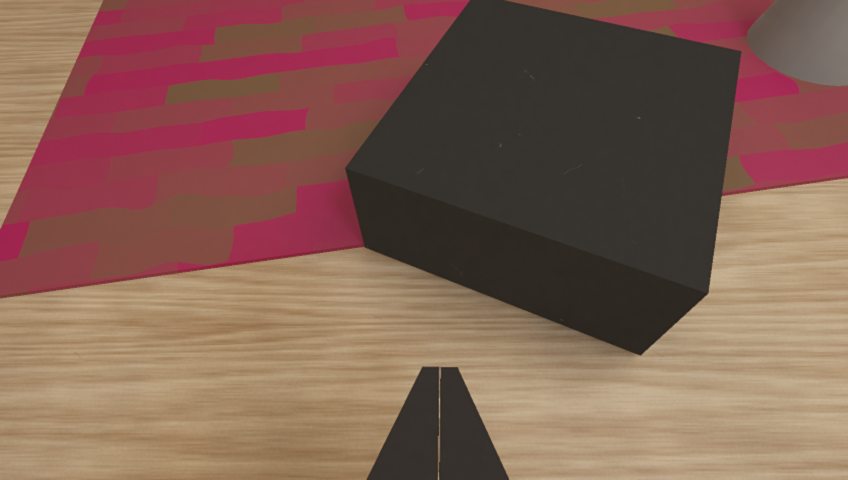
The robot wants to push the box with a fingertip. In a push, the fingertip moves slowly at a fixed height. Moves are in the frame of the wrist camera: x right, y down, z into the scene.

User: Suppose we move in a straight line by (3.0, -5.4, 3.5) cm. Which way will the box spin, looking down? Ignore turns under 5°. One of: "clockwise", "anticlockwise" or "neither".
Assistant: neither

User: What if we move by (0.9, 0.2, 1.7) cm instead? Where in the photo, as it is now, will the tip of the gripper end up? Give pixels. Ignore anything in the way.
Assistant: (467, 376)

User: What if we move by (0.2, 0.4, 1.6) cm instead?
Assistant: (445, 386)

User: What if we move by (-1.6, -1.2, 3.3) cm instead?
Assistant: (387, 322)

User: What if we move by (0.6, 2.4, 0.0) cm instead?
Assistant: (463, 478)
